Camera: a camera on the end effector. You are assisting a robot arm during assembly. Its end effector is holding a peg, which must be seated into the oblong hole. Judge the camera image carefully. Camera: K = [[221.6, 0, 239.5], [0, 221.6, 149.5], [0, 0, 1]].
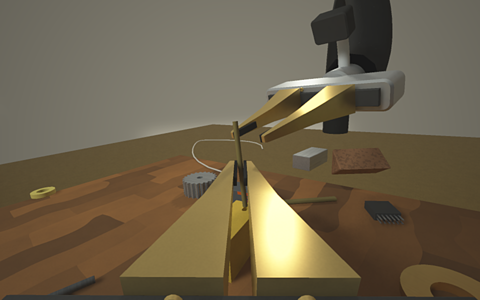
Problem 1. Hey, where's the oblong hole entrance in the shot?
(245, 208)
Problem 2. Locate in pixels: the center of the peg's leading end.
(245, 205)
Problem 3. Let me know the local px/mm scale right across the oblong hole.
1.3
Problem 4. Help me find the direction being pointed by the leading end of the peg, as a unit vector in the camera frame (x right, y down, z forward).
[0.12, 0.99, 0.13]
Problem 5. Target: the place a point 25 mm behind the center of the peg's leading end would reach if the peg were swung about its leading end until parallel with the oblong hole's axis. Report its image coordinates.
(243, 175)
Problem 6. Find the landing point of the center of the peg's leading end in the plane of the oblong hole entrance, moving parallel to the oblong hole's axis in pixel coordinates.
(245, 210)
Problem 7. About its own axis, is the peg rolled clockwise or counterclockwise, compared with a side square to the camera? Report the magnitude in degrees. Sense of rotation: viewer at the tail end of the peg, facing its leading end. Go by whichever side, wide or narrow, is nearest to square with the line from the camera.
Hard to tell from this view: probably between 24° clockwise and 26° counterclockwise. A closer look or another angle would help.
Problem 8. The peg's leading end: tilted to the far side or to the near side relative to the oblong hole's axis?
near side
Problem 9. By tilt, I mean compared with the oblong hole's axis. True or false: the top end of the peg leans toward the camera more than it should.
False
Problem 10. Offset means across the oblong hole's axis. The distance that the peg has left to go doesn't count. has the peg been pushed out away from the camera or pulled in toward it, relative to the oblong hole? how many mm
pulled in toward the camera, 2.7 mm
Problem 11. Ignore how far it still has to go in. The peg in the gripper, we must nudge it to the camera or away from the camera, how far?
Away from the camera, 2.7 mm.
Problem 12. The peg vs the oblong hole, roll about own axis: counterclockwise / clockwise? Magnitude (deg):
Unclear from this view: probably between 20° counterclockwise and 70° counterclockwise. I'd look again from closer, or from another side.
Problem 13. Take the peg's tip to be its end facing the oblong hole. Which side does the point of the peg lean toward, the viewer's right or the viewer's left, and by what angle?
The viewer's right, 4°
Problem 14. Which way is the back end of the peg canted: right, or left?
It's canted left.
